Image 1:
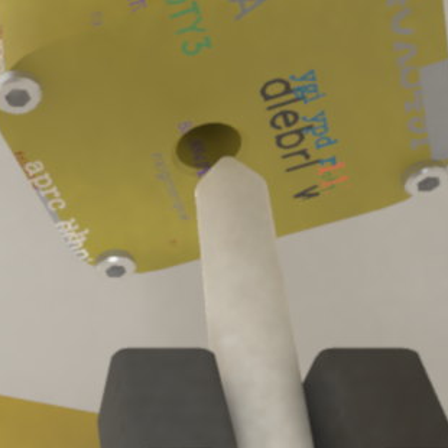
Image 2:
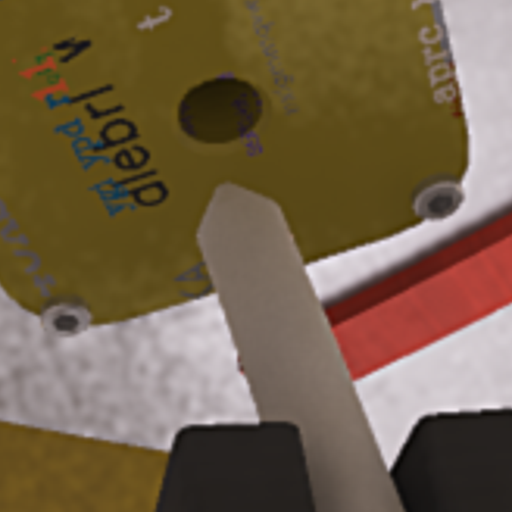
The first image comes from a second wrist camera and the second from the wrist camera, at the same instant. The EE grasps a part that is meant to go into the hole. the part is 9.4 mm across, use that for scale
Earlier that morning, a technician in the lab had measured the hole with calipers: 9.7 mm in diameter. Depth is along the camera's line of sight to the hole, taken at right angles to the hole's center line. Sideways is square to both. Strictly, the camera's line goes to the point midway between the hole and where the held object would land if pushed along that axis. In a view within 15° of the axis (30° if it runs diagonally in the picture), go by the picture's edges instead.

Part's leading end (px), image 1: [227, 162]
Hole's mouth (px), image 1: [210, 150]
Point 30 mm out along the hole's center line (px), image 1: [261, 322]
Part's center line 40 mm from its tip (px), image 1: [263, 431]
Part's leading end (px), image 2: [225, 190]
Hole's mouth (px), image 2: [221, 116]
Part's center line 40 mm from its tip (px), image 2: [345, 509]
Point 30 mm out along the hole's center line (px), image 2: [269, 330]
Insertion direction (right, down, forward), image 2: [-0.01, -0.66, 0.75]
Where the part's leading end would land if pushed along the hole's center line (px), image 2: [215, 147]
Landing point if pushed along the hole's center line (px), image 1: [216, 128]
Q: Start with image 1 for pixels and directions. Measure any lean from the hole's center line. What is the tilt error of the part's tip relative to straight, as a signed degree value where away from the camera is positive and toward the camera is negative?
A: +3°
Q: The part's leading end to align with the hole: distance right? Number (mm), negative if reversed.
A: -1.8
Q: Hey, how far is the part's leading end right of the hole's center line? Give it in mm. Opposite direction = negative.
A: +1.8
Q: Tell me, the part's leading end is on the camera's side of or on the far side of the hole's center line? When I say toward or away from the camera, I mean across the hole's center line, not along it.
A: Camera's side
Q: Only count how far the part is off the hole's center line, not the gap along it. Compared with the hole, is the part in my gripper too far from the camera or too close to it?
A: It's too close to the camera.
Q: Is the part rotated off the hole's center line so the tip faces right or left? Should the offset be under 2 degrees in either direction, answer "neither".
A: Right
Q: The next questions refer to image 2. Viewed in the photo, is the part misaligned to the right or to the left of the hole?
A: Left
